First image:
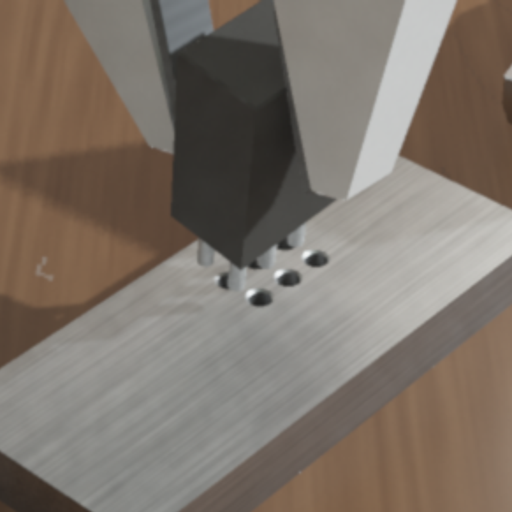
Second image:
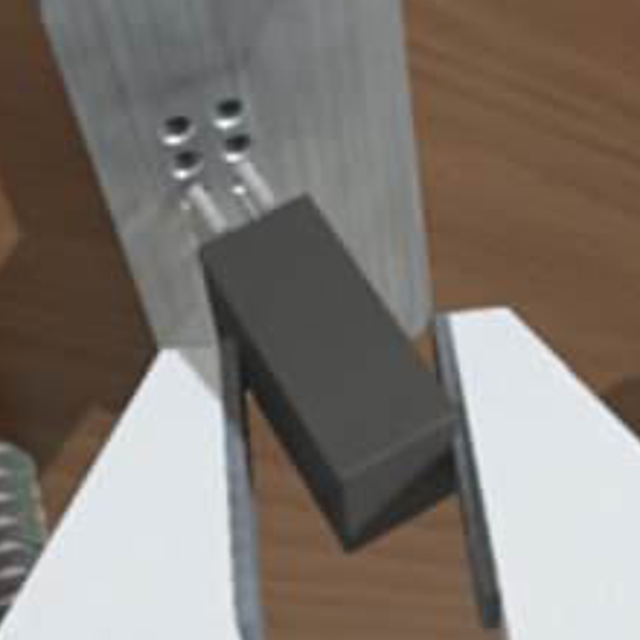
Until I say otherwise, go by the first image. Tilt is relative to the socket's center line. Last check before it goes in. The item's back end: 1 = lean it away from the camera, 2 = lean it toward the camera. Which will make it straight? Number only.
1
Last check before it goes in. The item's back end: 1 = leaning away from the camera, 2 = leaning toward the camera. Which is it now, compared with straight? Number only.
2
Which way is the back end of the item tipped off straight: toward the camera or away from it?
The back end is tipped toward the camera.
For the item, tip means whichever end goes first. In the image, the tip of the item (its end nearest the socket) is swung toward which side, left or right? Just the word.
left
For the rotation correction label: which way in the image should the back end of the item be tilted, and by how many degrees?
Left, 5°
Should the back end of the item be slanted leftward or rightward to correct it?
It should be slanted leftward.
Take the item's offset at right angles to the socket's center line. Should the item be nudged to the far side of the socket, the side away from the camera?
Yes
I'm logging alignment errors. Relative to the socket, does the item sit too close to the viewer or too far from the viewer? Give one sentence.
It sits too close to the viewer.
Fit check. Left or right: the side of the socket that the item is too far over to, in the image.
Left
